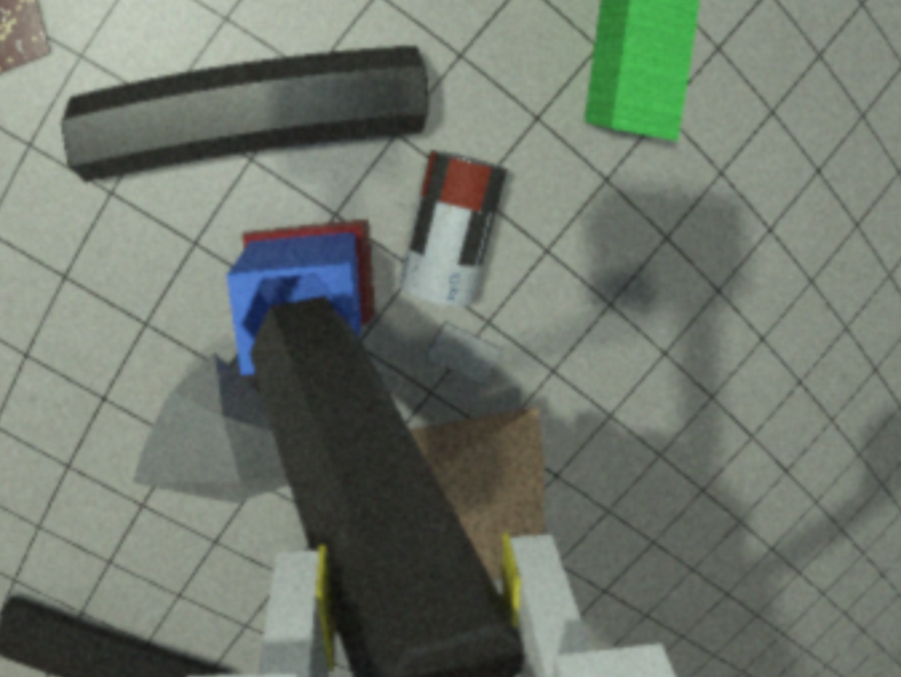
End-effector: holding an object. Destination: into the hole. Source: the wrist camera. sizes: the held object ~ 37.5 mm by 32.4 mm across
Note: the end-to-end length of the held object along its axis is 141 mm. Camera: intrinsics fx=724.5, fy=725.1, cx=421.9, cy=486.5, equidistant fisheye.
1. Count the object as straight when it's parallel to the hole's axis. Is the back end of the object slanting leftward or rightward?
It slants rightward.
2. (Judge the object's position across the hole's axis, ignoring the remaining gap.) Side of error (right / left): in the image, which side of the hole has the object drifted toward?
Right
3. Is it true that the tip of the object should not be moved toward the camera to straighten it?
Yes
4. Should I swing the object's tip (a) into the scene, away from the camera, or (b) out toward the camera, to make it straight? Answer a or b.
a
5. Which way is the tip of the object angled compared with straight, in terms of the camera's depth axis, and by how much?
Toward the camera, 4°
